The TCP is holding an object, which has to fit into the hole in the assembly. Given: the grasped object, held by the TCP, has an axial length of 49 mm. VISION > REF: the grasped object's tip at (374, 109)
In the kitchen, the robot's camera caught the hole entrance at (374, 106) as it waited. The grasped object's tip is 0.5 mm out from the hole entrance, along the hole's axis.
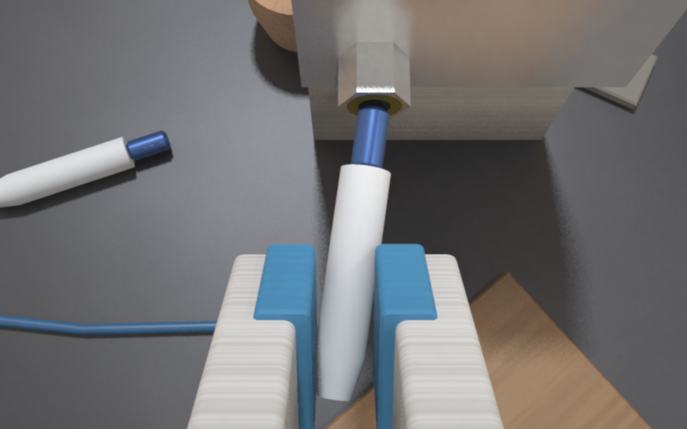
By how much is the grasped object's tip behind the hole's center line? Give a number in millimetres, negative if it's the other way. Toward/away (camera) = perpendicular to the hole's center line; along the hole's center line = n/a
0

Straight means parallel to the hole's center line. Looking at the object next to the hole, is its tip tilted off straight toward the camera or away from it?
Its tip is tilted off toward the camera.

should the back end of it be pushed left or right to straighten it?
right

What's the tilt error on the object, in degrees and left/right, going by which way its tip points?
8° right
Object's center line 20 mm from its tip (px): (358, 222)
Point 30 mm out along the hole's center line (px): (376, 275)
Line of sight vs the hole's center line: 65 degrees
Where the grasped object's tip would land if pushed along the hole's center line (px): (374, 106)
